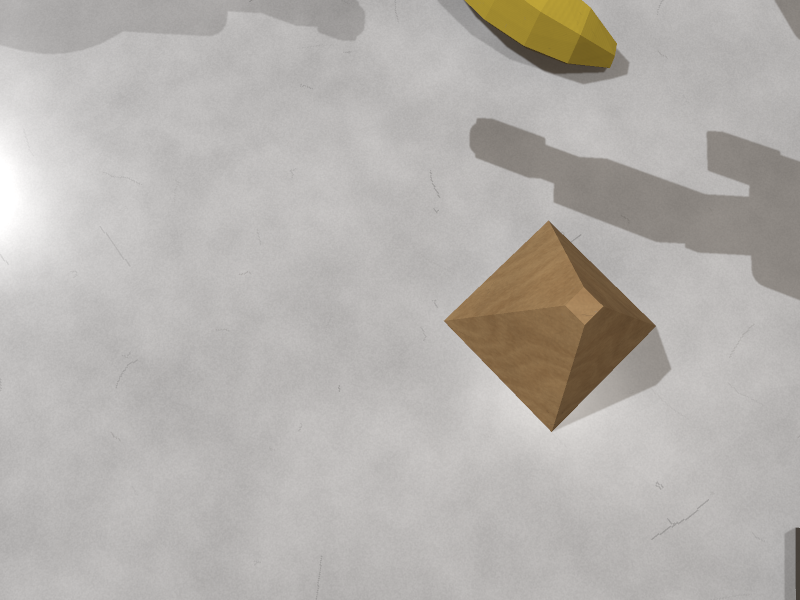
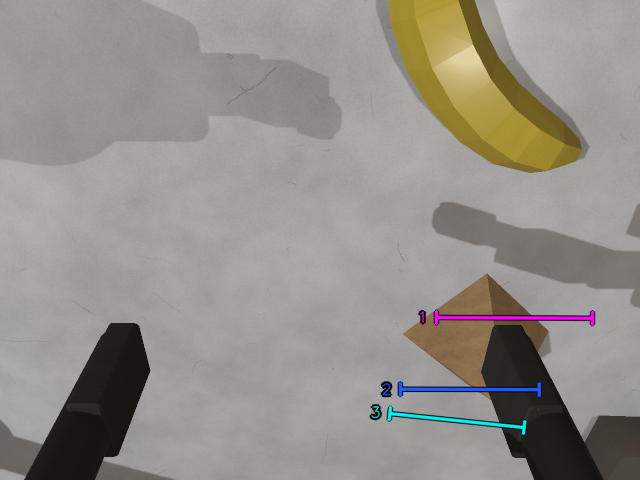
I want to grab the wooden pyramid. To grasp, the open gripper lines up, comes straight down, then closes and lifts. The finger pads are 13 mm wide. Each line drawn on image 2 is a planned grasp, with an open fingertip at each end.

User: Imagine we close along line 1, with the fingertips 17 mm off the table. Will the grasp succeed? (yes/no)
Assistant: no
